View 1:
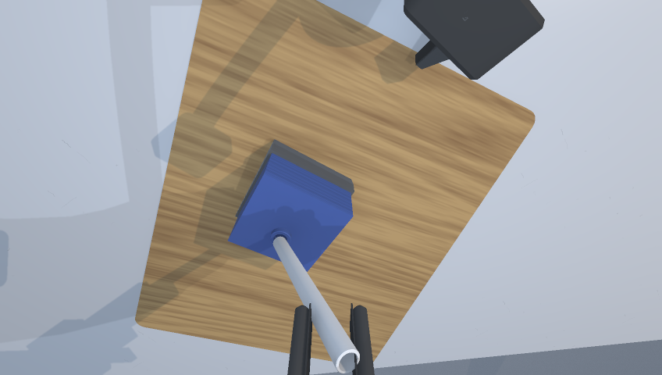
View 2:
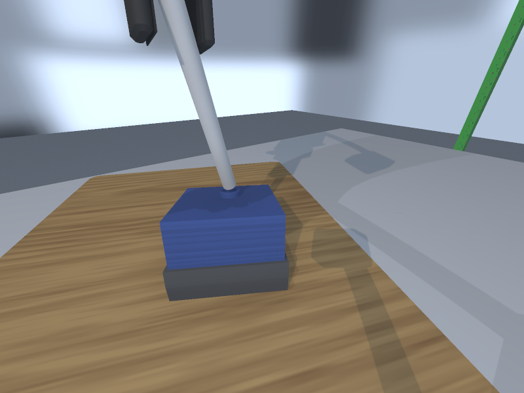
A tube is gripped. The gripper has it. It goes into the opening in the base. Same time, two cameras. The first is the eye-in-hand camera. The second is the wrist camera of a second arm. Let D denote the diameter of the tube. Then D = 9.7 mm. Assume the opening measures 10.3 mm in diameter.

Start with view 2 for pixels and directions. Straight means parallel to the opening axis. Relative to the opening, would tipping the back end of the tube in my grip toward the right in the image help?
Yes

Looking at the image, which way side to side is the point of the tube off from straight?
Right

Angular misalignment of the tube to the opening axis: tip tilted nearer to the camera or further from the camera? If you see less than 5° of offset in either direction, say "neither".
Further

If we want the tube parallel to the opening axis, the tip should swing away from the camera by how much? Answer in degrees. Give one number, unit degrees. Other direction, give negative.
-29
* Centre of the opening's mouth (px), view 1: [280, 239]
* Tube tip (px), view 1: [279, 242]
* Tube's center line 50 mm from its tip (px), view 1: [298, 275]
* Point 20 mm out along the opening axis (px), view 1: [276, 260]
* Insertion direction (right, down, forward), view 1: [0.00, -0.55, 0.83]
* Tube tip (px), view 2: [229, 185]
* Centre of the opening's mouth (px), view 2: [229, 189]
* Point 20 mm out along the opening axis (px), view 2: [228, 162]
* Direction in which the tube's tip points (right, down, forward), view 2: [0.11, 0.67, 0.73]
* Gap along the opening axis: 3.7 mm
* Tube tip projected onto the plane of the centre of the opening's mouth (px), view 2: [229, 189]
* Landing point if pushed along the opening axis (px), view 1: [280, 239]

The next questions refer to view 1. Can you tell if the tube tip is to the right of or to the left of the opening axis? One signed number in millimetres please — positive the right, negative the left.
0.0
